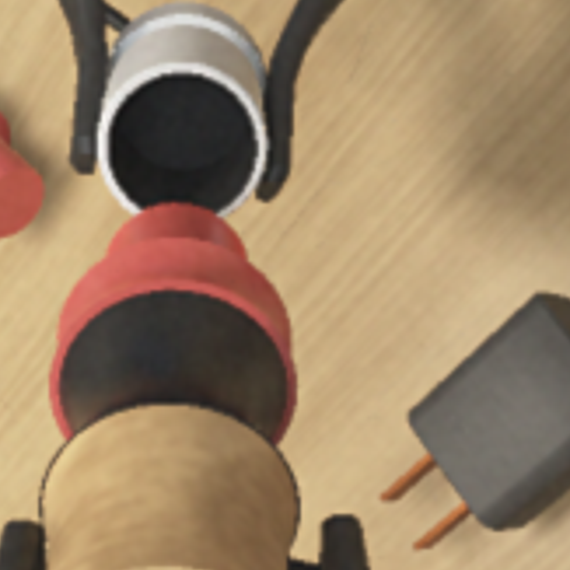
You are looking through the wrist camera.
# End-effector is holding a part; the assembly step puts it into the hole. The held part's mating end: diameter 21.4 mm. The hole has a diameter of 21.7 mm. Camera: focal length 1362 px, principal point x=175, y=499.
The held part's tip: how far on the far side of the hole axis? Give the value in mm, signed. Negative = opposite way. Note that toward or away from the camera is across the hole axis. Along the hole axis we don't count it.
13

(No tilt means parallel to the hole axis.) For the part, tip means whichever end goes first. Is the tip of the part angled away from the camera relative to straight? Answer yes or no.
no

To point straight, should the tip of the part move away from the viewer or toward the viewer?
away
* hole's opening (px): x=182, y=149
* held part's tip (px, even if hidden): x=176, y=268
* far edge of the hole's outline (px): x=179, y=217
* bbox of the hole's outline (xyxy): [110, 77, 253, 217]
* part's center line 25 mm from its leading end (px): x=174, y=352
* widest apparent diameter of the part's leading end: 138 px
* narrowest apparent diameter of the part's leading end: 125 px
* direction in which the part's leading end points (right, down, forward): [0.01, -0.58, 0.81]
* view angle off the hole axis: 17 degrees
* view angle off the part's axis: 26 degrees
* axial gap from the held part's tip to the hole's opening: 15 mm
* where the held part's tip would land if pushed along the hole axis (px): x=178, y=232
